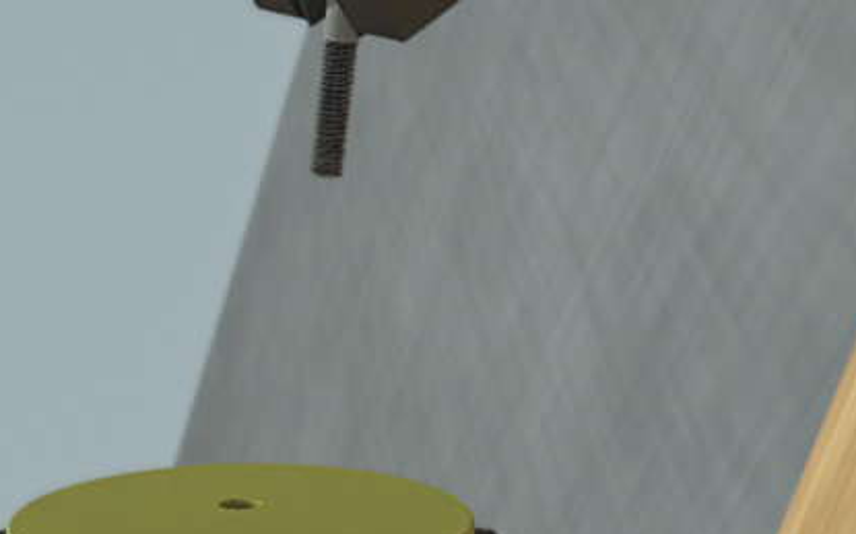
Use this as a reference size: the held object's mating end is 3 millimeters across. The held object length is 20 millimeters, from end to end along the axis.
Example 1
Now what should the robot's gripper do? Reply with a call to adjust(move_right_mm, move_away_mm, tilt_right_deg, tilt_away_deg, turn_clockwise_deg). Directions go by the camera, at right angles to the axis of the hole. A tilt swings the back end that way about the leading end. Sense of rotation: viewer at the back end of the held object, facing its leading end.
adjust(-7.4, -2.7, -7, 7, 0)
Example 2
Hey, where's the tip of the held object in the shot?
x=325, y=175
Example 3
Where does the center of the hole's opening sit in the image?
x=240, y=504
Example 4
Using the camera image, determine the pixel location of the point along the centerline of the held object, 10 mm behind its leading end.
x=340, y=48
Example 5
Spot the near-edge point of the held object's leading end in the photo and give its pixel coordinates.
x=325, y=178
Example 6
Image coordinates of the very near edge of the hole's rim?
x=239, y=509
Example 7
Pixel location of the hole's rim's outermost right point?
x=259, y=503
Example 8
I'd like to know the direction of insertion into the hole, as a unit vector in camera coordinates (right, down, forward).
[0.02, 0.95, 0.31]
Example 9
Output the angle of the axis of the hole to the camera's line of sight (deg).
76
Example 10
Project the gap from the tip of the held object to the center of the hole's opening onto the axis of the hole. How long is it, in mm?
27.1 mm
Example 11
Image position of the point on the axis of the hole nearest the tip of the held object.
x=234, y=179
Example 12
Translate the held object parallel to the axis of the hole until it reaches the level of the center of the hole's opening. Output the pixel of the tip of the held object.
x=325, y=495
